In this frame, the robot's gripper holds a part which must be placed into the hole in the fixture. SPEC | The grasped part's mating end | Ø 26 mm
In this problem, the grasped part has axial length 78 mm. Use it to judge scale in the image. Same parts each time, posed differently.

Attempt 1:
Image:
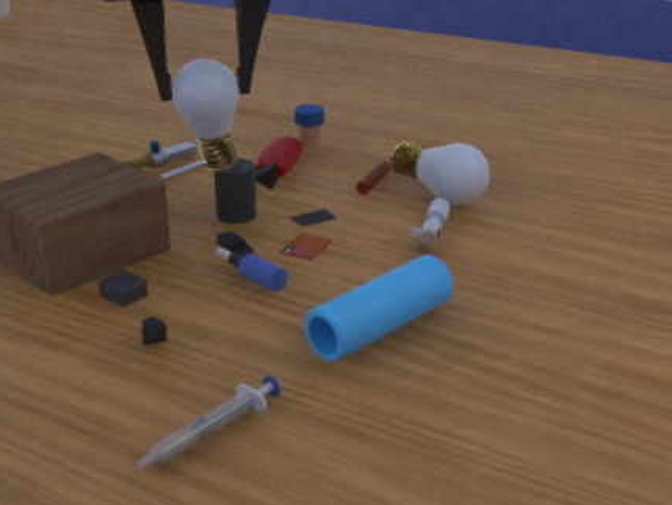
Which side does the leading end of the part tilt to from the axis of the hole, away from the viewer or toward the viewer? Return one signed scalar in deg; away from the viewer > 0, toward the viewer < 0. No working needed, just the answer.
2

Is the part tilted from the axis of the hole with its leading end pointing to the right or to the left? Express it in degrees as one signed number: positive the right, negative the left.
9
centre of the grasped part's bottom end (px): [221, 164]

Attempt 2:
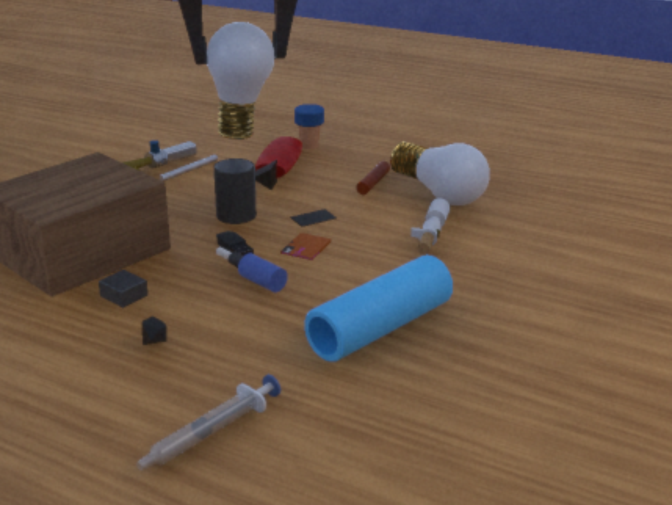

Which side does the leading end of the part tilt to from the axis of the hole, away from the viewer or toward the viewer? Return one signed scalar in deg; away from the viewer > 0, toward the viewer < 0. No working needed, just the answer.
-2

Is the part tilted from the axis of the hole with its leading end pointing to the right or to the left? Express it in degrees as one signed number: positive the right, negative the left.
-6
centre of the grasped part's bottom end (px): [235, 133]

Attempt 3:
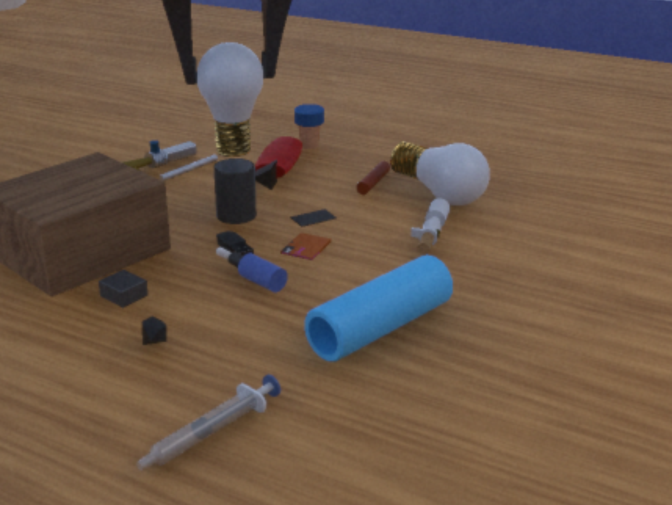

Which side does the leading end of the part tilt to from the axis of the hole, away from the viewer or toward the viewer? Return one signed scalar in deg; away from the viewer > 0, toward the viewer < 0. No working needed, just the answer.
0

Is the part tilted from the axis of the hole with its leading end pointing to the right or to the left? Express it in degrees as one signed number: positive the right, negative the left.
0
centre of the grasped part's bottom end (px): [233, 151]

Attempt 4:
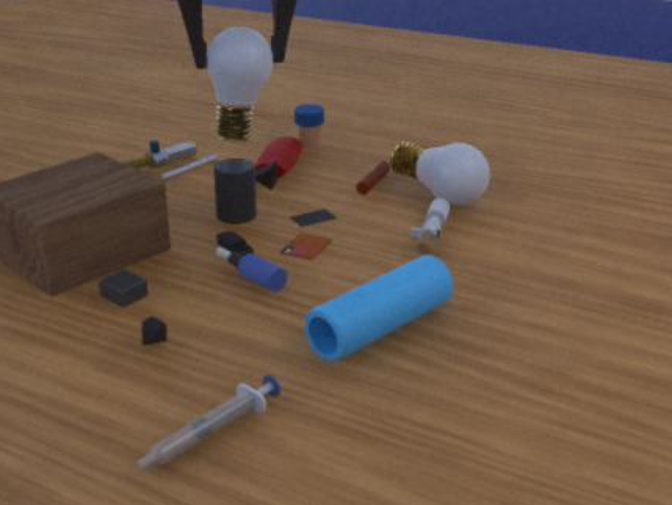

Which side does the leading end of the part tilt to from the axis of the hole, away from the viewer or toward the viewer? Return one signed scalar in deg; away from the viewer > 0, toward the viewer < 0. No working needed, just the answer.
-8

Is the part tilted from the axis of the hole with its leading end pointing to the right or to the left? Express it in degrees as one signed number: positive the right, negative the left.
-8
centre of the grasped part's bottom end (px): [232, 138]

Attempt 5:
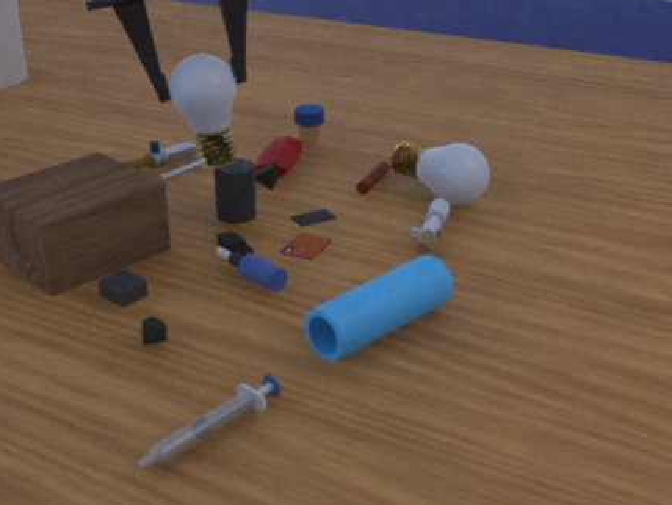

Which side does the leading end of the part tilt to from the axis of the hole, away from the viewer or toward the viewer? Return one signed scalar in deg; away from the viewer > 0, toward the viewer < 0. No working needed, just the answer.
-6

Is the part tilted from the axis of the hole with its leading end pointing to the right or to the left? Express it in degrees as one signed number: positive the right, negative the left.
10
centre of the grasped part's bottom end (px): [220, 163]

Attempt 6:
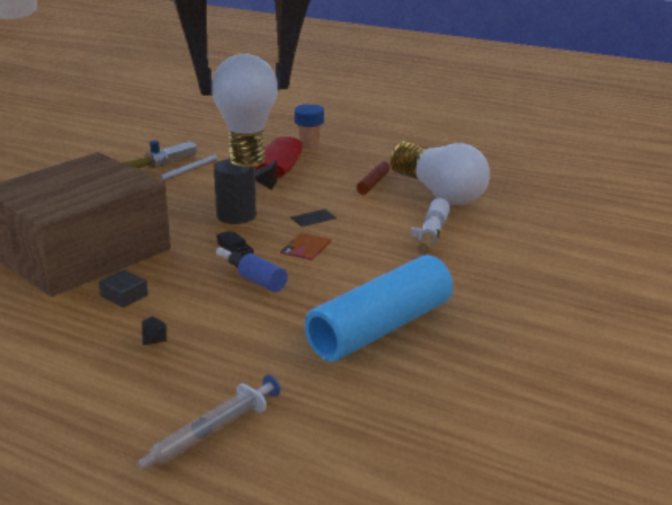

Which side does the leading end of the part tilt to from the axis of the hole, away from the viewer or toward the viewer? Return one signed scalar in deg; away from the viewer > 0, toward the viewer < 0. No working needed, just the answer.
0

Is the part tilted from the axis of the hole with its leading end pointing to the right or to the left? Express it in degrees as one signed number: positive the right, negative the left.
0
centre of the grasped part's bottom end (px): [247, 161]
